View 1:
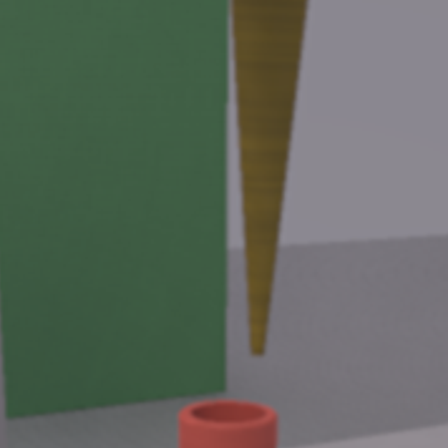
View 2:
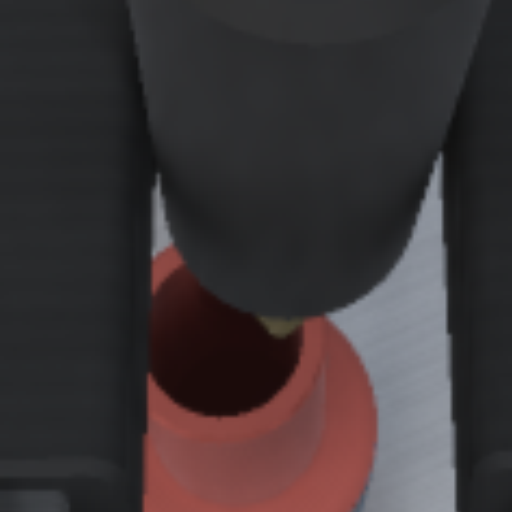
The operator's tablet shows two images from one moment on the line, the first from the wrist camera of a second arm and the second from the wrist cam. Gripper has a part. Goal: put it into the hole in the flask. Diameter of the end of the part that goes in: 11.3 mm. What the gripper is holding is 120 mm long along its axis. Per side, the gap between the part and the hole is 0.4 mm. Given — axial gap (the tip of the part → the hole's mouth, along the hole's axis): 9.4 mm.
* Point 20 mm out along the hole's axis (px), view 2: (214, 292)
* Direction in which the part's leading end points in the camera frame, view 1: [-0.04, 0.92, 0.38]
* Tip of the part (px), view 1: (257, 354)
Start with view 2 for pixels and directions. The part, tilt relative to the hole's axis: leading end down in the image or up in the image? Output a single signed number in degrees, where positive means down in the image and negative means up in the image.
-1
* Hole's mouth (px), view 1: (228, 412)
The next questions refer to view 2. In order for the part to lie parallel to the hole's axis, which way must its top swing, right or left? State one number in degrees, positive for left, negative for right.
1
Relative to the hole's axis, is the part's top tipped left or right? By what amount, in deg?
Right, 1°
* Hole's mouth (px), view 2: (222, 334)
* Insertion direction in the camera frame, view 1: [-0.02, 0.93, 0.37]
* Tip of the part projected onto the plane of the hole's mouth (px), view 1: (256, 413)
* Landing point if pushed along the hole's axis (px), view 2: (282, 338)
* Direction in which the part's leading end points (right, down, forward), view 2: [-0.06, 0.33, 0.94]
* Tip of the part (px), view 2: (281, 319)
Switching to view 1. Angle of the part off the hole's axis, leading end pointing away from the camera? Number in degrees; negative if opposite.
1
